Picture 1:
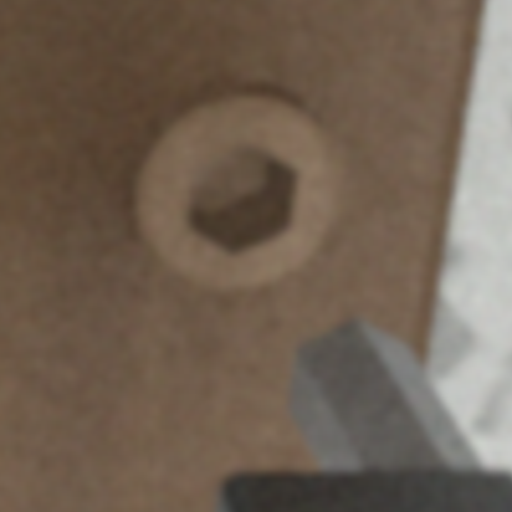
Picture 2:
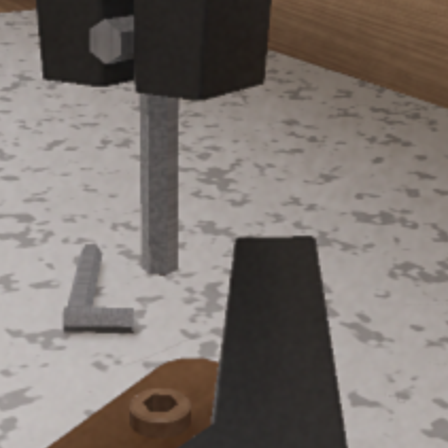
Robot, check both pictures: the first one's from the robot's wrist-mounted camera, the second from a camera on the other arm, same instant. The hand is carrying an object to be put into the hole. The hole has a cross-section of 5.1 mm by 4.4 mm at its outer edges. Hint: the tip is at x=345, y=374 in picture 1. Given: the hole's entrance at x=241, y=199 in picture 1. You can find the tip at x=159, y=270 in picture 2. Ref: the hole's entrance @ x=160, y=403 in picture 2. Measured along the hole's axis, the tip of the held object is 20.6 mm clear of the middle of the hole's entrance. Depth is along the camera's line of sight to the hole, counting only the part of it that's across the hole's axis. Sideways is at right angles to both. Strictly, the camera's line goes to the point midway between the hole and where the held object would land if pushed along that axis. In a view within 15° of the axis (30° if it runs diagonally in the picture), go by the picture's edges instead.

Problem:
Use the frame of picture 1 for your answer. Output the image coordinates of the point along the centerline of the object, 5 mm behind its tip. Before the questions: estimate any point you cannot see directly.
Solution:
x=381, y=433

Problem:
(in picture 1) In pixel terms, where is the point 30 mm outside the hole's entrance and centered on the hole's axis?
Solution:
x=403, y=470

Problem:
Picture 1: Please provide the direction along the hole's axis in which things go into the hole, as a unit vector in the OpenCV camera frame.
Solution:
[0.03, -0.43, 0.90]

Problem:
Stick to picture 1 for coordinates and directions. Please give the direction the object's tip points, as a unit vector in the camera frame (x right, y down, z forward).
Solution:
[-0.03, -0.50, 0.86]

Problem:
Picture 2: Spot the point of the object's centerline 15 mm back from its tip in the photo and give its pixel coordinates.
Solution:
x=159, y=158

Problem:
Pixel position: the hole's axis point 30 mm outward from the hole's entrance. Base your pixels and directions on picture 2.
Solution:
x=159, y=203

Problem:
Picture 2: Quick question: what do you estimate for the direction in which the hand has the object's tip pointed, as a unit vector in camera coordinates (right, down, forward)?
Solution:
[-0.04, 0.93, 0.37]

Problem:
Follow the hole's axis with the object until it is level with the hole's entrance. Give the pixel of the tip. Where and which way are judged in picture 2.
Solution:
x=160, y=403

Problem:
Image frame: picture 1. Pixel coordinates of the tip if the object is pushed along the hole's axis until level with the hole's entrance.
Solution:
x=241, y=199

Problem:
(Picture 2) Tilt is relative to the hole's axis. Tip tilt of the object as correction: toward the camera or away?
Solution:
As correction, the tip should be tilted 5° away from the camera.

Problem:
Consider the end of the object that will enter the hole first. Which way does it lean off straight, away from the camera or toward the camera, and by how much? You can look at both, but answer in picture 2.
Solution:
Toward the camera, 5°

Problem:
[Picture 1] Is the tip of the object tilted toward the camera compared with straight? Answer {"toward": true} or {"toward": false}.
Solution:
{"toward": true}

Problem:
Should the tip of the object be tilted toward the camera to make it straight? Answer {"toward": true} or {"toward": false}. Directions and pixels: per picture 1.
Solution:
{"toward": false}
